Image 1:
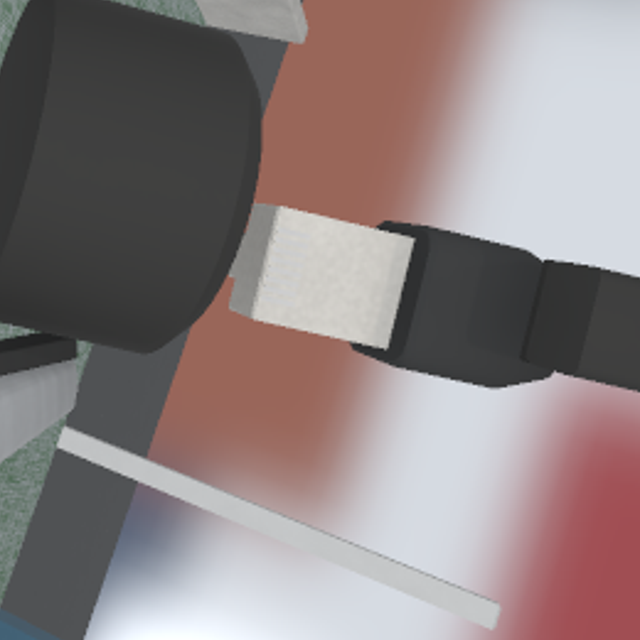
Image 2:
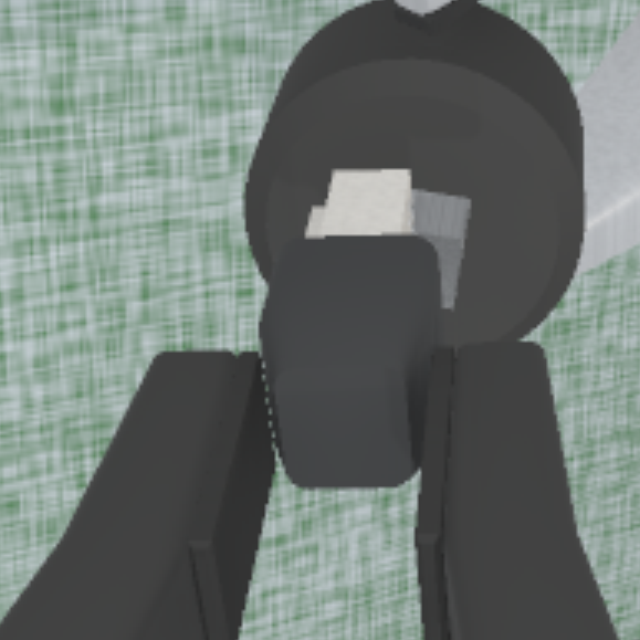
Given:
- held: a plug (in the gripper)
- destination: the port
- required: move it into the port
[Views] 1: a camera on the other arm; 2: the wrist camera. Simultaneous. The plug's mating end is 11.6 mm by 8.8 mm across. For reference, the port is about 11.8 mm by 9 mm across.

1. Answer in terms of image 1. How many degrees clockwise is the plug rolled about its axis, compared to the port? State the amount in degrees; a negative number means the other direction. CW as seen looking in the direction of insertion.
-12
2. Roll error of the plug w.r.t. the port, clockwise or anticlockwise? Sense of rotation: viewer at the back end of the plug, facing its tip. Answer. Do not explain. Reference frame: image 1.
anticlockwise
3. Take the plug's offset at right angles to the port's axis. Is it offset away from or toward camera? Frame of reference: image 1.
Away
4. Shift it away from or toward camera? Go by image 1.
Toward
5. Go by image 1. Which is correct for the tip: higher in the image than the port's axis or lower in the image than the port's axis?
lower
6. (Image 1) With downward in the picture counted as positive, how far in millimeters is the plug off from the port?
+6 mm
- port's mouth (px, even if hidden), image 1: (204, 182)
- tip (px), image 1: (251, 258)
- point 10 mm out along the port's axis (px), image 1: (297, 206)
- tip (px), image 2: (377, 229)
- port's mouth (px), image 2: (426, 249)
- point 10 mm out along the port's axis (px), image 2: (418, 300)
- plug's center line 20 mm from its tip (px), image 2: (358, 344)
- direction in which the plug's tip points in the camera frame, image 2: [0.01, -0.57, 0.82]
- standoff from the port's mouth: 8 mm
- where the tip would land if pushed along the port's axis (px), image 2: (386, 189)
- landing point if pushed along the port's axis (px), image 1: (177, 240)
